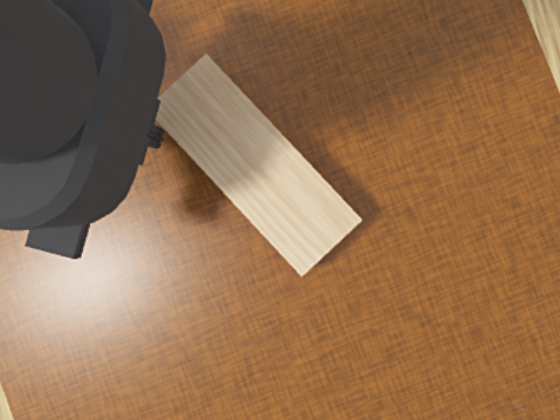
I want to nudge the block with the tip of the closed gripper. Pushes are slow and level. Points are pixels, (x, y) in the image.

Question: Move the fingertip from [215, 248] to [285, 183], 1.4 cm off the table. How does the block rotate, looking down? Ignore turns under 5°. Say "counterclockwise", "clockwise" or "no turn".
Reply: counterclockwise
